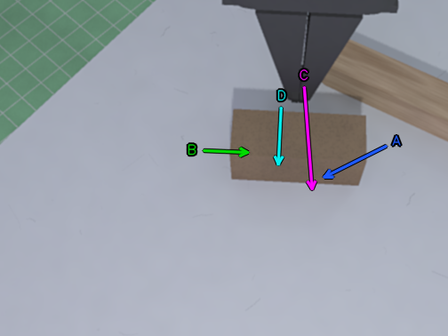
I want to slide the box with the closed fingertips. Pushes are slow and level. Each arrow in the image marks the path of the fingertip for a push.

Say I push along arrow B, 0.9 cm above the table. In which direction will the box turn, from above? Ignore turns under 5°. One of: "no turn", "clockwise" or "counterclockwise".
no turn
